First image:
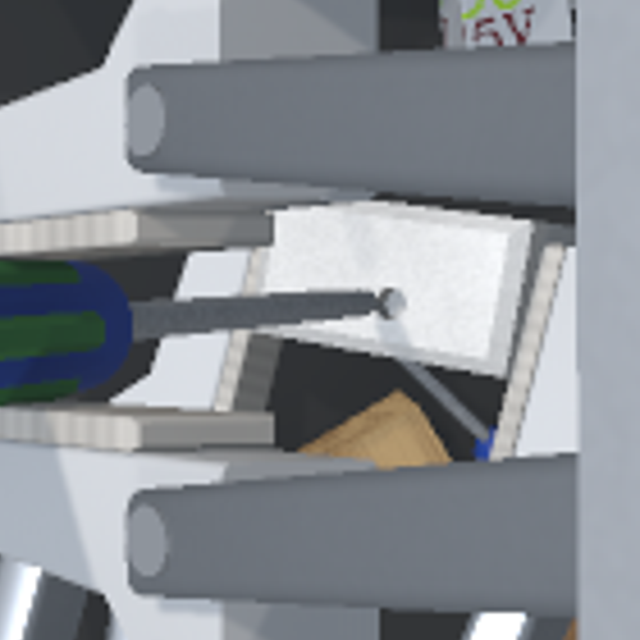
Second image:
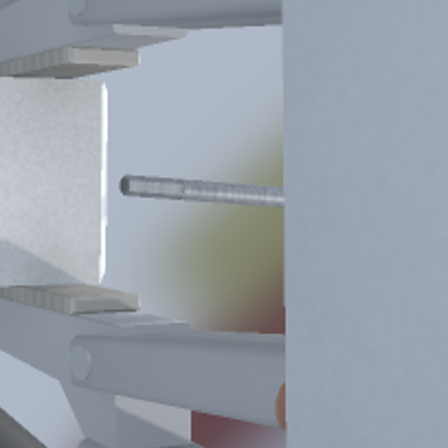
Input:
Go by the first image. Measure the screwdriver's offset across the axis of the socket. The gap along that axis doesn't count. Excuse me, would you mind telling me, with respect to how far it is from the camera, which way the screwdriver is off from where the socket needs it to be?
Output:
Too far from the camera

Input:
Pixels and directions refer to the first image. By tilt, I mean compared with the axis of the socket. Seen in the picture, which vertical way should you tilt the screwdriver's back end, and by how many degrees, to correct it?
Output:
Up, 2°

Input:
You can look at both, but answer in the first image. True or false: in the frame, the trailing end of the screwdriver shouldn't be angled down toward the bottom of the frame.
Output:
True

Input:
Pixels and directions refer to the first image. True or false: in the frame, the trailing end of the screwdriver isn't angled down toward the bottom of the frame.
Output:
False

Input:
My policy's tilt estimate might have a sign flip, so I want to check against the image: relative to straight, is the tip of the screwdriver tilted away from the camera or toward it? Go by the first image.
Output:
The tip is tilted away from the camera.

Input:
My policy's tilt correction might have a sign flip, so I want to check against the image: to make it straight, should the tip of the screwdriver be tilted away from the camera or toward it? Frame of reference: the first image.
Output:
The tip should be tilted toward the camera.
